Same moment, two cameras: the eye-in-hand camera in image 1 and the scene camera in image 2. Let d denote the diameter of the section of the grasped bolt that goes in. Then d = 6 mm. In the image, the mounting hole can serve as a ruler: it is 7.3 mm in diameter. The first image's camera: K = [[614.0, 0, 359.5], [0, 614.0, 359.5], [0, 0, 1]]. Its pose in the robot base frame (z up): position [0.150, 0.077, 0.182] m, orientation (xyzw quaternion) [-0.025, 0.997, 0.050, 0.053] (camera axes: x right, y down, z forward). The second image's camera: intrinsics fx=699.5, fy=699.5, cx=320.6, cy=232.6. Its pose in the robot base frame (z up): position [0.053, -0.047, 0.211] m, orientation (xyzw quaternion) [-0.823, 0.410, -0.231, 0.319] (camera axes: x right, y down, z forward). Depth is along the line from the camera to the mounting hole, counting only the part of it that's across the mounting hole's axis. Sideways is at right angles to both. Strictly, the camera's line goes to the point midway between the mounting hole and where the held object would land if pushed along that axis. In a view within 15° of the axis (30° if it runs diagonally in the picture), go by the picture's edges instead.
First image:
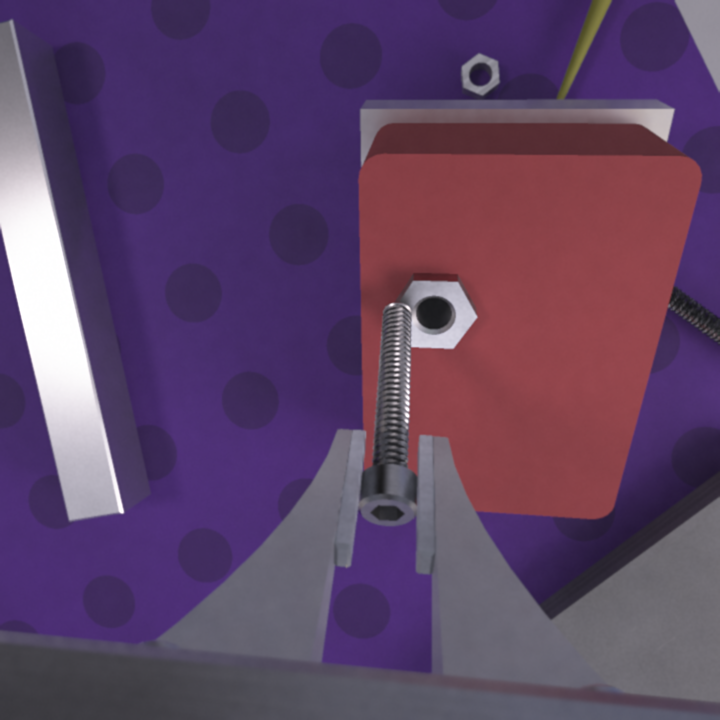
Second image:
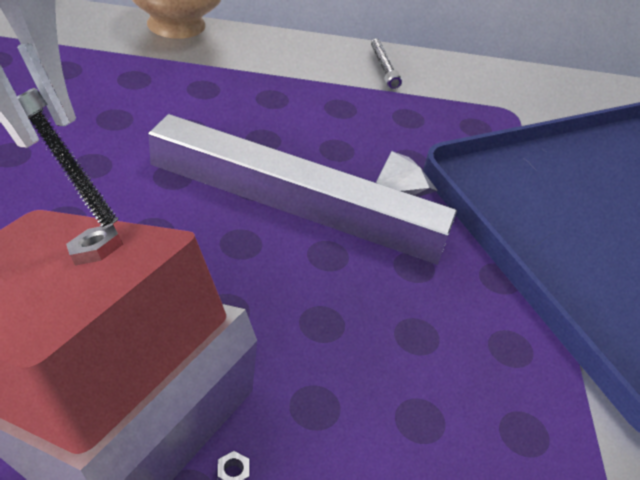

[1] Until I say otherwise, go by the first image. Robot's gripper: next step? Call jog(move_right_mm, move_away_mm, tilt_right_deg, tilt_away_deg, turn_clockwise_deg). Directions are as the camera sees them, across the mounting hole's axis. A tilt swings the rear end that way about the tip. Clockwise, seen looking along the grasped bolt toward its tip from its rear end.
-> jog(7.3, 0.6, -2, -16, 0)
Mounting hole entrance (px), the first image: (433, 315)
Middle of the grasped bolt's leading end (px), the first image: (397, 312)
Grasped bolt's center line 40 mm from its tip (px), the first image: (388, 485)
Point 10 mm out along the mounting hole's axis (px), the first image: (433, 339)
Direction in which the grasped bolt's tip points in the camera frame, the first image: [0.07, -0.73, 0.67]
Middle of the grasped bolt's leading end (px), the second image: (110, 224)
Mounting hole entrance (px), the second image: (92, 238)
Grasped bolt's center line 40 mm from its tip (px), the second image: (31, 109)
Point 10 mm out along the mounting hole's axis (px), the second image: (78, 210)
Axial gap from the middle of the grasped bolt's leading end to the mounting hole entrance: 0.9 mm
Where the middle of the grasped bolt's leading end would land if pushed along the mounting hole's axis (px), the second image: (111, 226)
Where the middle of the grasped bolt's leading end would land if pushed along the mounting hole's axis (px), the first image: (397, 310)
